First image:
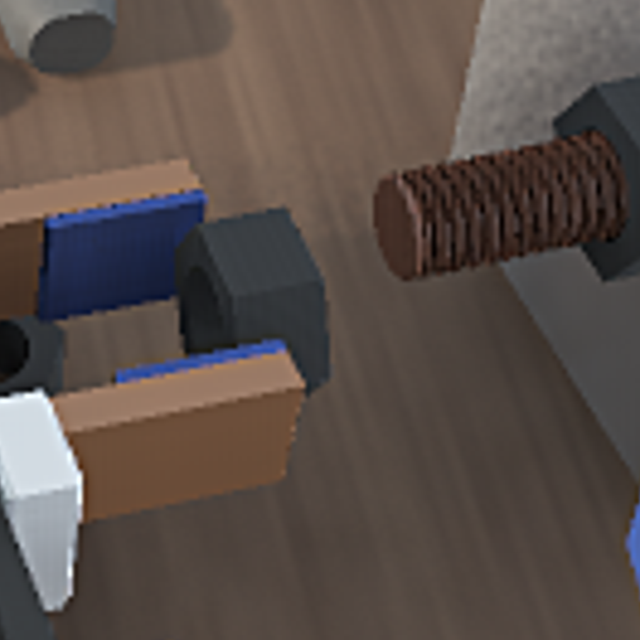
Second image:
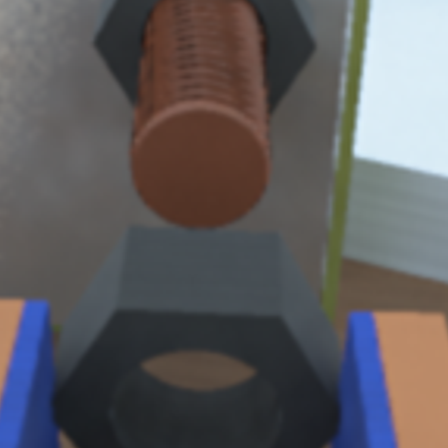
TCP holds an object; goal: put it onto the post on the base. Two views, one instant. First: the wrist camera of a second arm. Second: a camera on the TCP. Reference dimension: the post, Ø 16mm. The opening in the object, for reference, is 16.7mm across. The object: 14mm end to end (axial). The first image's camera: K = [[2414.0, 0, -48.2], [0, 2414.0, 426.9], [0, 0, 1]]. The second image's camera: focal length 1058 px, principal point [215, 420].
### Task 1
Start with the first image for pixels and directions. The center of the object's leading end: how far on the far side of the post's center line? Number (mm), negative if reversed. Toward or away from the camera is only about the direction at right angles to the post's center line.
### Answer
7.9
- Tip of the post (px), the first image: [394, 229]
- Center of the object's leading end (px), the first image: [295, 304]
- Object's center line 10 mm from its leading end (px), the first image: [229, 317]
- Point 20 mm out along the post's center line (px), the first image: [262, 257]
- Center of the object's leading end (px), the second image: [200, 330]
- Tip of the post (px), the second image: [200, 171]
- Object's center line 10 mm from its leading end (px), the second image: [197, 393]
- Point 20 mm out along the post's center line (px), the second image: [196, 279]
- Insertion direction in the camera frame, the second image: [0.01, -0.68, 0.73]
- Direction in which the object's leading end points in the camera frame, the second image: [0.03, -0.68, 0.73]
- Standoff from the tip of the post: 14.0 mm
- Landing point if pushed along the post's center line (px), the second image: [203, 255]
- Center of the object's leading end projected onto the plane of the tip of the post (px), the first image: [384, 284]
